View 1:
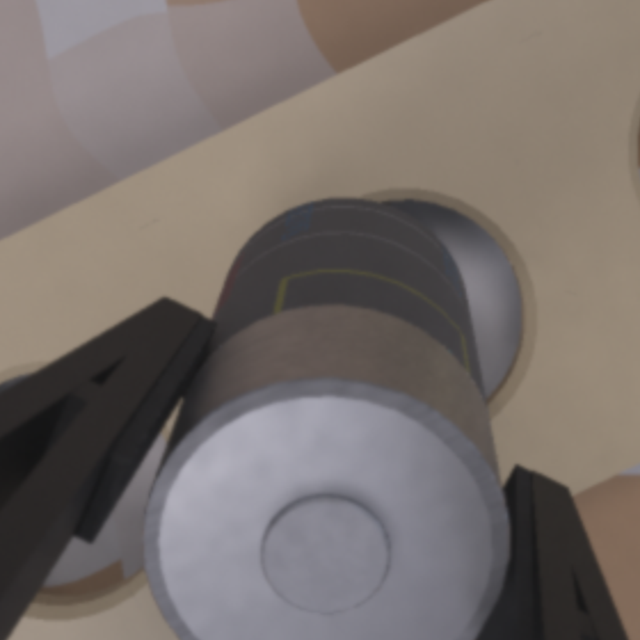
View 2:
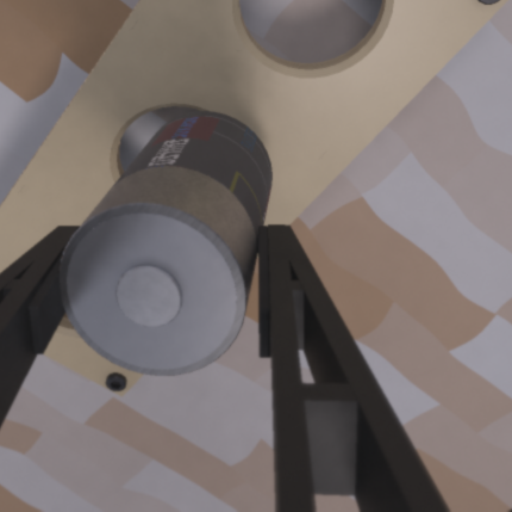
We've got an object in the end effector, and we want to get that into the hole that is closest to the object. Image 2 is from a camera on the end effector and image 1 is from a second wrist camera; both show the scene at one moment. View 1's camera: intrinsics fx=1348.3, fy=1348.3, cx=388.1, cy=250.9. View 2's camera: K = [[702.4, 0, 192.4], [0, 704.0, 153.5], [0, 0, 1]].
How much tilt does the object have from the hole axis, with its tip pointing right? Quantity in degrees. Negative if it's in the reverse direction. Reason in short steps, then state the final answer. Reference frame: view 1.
Tip at [344, 317]
50 mm back along its center line: [330, 493]
If it were straight, that would be at [333, 384]
The difference has a component of 3.7 px left
At about 10.41 px/mm, that's 3.7 / 10.41 = 0.4 mm
Its tail end leans asin(0.4 / 50) = 0° that way
=> 0
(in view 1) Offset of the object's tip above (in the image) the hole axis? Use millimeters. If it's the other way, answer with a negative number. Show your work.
Tip at [344, 317], hole at [404, 321]
Gap along the axis ≈ 7.6 mm
Pushed straight in, it lands at [345, 310]
Its miss has a component of 11.2 px up in the image
Scale that way ≈ 7.2 px/mm
Offset = 11.2 / 7.2 = 1.6 mm
=> 1.6
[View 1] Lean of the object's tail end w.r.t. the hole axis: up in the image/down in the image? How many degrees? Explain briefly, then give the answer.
Tip at [344, 317]
50 mm back along its center line: [330, 493]
If it were straight, that would be at [333, 384]
The difference has a component of 111.2 px down in the image
At about 10.25 px/mm, that's 111.2 / 10.25 = 10.8 mm
Its tail end leans asin(10.8 / 50) = 12° that way, so its tip points up in the image
=> 12° down
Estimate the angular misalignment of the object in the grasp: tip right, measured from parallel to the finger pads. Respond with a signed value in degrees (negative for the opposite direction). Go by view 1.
-5
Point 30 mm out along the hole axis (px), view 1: [410, 355]
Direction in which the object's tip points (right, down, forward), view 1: [0.00, -0.29, 0.96]
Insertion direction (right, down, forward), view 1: [-0.01, -0.08, 1.00]
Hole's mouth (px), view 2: [178, 166]
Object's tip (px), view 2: [206, 174]
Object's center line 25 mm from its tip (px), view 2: [188, 212]
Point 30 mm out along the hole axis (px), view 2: [165, 233]
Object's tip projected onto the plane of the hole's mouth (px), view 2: [208, 159]
